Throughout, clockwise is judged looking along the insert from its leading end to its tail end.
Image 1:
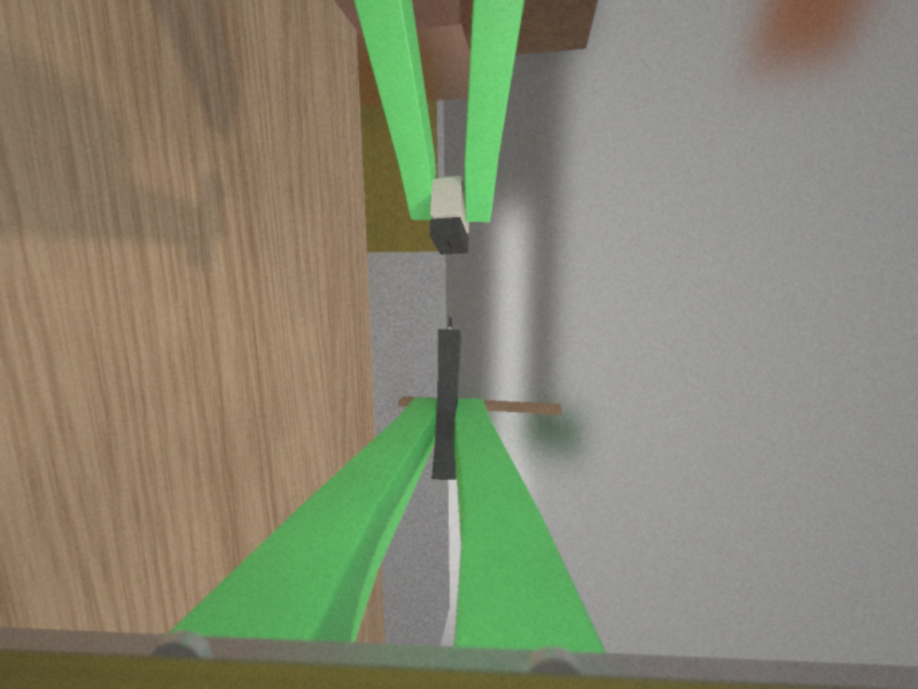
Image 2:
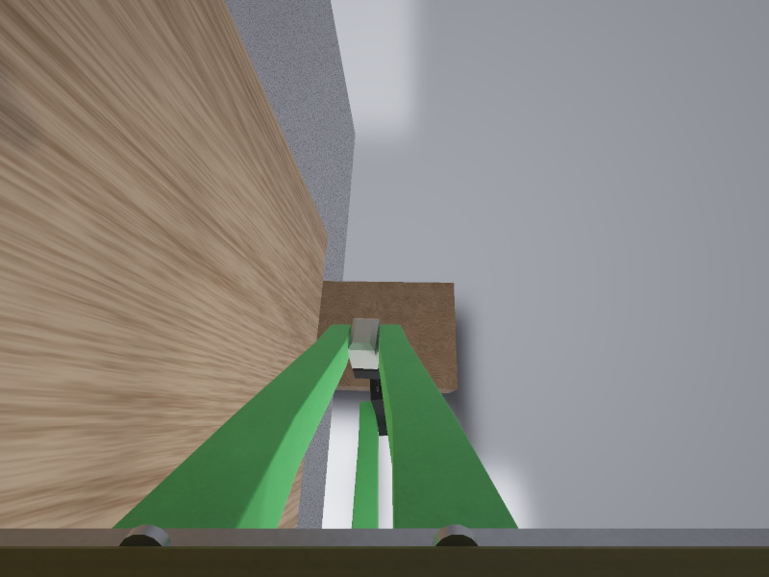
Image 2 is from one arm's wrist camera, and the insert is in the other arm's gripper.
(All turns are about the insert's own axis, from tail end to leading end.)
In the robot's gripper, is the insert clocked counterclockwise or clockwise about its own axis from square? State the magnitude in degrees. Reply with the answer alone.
0°

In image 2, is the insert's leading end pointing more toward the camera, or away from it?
toward
